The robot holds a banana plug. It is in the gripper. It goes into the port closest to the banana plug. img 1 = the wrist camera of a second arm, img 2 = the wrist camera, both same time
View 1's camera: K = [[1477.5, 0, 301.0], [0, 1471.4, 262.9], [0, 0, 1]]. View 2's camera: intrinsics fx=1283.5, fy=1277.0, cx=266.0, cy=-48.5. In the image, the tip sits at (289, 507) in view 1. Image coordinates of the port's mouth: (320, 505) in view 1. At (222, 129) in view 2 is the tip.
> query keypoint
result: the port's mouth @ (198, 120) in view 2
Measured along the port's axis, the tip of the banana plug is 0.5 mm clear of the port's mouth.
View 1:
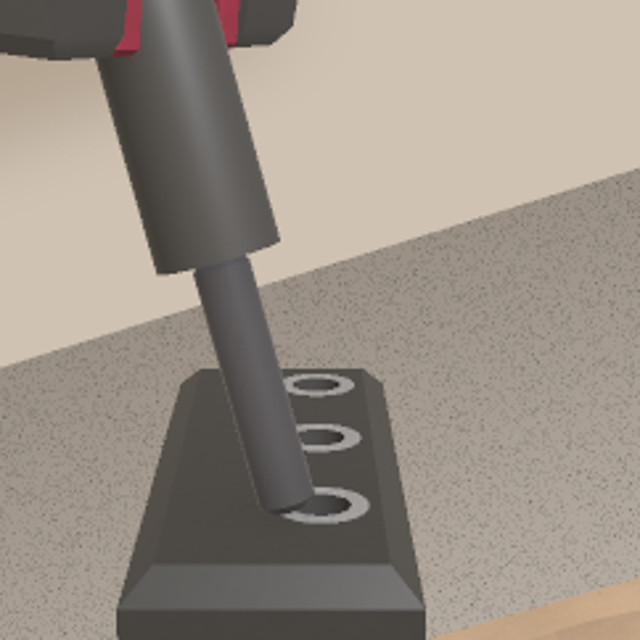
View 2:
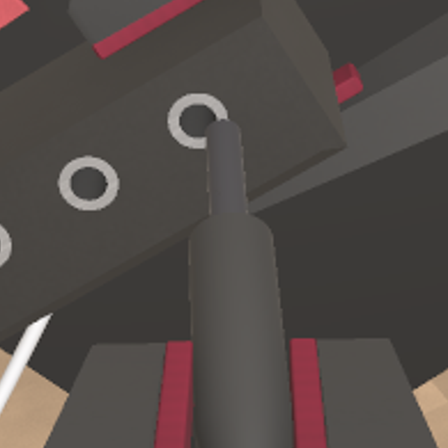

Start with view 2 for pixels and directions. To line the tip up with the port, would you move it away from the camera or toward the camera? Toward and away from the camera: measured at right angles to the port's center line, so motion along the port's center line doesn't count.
toward

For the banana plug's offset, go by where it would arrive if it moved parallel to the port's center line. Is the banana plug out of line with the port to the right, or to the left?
right

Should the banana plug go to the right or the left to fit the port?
It should go to the left.
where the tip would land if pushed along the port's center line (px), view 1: (289, 515)
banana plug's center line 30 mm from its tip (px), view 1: (170, 85)

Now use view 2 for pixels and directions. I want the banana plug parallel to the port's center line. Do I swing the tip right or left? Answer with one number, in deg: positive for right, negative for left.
4

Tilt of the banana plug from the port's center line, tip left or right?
left
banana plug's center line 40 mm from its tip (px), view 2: (243, 424)
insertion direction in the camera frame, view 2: [-0.03, -0.28, 0.96]
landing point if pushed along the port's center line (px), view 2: (222, 127)
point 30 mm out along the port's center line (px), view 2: (189, 252)

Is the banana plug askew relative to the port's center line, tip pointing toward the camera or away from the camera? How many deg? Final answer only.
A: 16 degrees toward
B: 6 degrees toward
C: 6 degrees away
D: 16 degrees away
A

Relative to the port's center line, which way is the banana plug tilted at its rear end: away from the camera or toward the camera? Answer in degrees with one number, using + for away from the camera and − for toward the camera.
16

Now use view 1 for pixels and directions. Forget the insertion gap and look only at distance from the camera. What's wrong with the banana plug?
Too close to the camera.

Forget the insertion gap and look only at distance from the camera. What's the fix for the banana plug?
Move it away from the camera.
